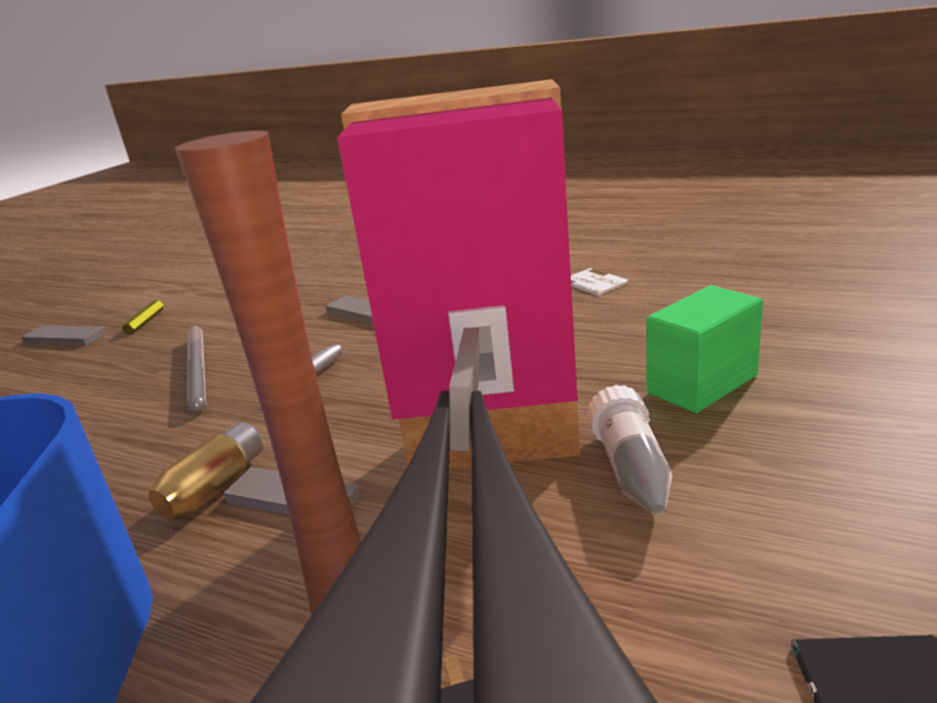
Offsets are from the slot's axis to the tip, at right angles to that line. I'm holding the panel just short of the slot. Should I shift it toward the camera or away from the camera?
I should shift it away from the camera.
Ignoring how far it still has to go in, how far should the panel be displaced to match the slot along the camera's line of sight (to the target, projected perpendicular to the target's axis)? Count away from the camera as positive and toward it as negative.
+1.9 mm
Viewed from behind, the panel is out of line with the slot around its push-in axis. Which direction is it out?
Clockwise
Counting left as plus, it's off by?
3.2 mm
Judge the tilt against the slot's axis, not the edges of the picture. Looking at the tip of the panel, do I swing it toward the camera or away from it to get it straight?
Toward
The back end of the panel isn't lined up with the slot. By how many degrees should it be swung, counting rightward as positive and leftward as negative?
+3°
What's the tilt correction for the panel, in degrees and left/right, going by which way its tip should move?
3° left
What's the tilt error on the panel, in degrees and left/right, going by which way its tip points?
3° right
